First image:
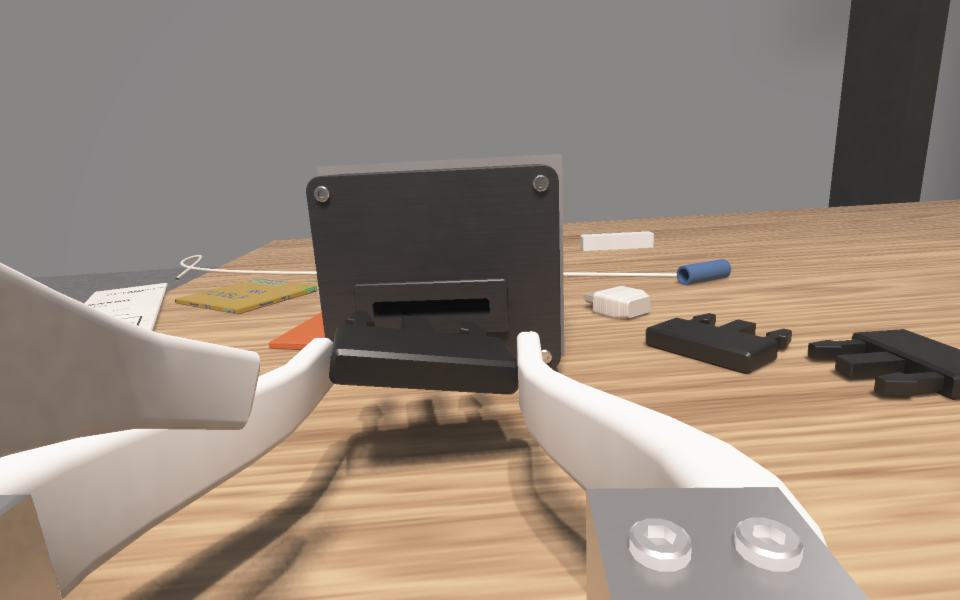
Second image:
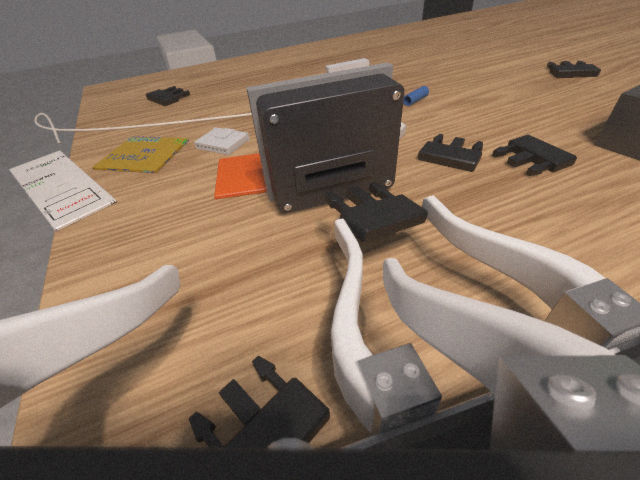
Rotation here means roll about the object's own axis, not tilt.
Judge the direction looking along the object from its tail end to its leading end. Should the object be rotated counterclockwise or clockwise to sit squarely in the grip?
counterclockwise
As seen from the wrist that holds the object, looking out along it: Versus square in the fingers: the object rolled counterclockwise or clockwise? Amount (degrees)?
12° clockwise
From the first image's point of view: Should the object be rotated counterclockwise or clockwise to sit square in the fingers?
counterclockwise
